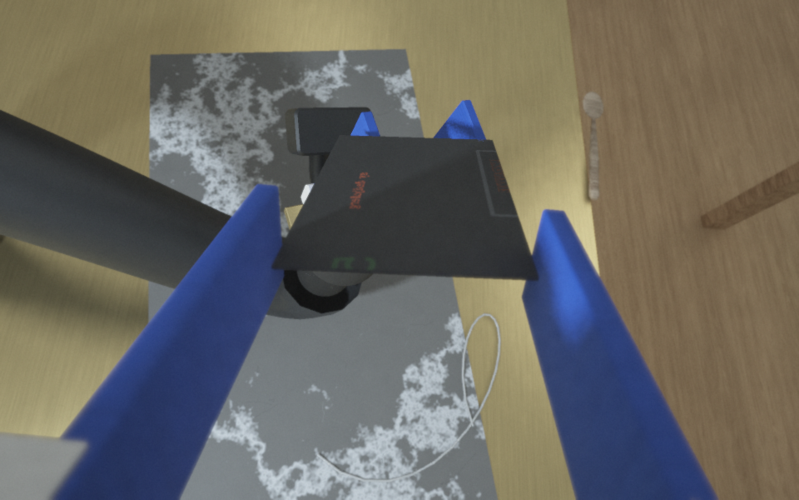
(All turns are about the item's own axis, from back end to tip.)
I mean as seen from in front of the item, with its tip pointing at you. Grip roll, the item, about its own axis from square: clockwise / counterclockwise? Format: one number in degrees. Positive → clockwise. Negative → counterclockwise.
3.1

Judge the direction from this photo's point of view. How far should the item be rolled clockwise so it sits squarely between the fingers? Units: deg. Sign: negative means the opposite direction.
3.1
